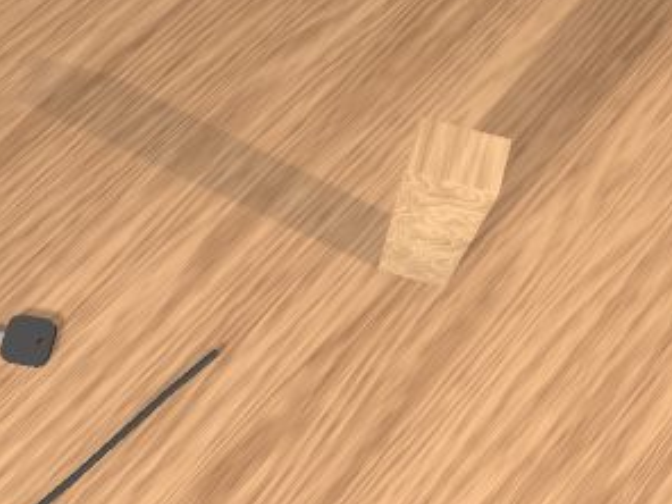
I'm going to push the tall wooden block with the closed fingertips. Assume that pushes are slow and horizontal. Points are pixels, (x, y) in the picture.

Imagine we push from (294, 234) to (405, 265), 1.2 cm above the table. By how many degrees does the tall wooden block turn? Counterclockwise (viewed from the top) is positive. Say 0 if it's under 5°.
27

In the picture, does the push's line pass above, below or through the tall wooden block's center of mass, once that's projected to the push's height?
Below it

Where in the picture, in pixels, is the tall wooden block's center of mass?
(434, 214)
